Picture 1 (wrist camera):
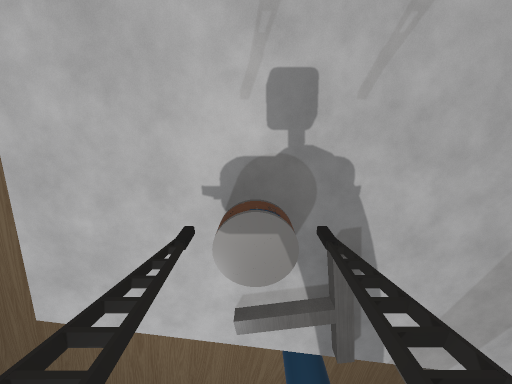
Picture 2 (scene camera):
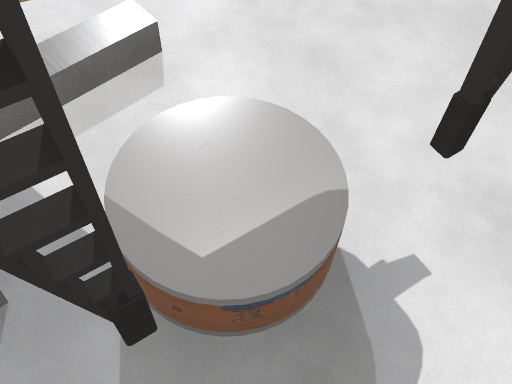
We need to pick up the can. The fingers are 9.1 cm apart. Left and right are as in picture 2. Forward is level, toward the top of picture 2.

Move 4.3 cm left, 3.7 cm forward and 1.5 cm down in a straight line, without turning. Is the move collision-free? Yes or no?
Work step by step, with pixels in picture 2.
Path of the gripper's tip: (309, 226) to (164, 147)
Height above the table: 6.8 cm to 5.3 cm
Nothing is in the way.
Answer: Yes
